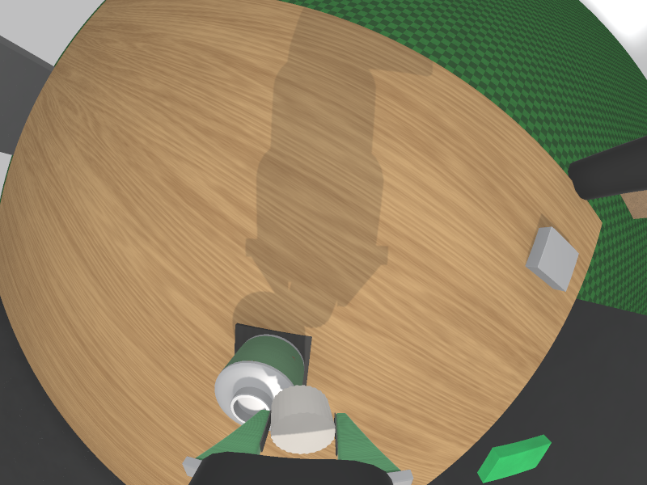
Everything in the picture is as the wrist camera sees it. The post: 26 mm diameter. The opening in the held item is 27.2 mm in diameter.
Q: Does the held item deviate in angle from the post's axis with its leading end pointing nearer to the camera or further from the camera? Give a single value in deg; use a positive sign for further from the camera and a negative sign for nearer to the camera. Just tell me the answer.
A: -0.5
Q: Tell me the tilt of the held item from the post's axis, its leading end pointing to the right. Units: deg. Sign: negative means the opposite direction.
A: -9.3
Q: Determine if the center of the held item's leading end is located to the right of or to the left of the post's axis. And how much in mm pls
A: Right, 27 mm
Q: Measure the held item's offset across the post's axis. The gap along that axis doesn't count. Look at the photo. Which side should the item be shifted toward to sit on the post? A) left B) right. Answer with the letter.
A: A
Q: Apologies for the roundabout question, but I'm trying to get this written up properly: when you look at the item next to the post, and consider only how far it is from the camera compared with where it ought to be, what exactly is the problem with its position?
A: It's too close to the camera
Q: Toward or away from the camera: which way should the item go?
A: Away from the camera
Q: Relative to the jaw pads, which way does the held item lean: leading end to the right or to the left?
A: Left
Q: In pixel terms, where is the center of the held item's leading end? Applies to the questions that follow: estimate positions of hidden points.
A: (300, 406)
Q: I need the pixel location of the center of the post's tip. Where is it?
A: (250, 411)
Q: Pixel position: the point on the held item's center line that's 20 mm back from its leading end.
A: (303, 430)
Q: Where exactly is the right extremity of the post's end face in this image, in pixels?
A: (269, 417)
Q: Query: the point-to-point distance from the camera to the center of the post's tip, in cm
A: 16.7 cm
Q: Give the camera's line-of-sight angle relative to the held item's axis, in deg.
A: 40.2°
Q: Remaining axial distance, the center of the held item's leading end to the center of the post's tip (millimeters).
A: 4 mm
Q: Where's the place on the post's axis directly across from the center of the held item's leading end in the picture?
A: (248, 415)
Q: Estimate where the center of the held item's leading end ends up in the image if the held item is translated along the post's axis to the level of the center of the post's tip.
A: (300, 402)
